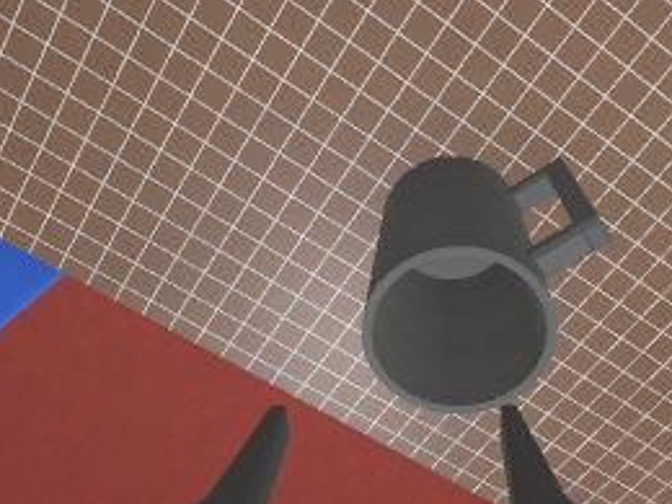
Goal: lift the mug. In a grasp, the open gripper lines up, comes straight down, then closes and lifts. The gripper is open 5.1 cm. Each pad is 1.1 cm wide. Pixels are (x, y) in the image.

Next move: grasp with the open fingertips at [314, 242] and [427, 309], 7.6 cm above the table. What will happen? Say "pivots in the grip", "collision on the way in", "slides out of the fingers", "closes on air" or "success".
success
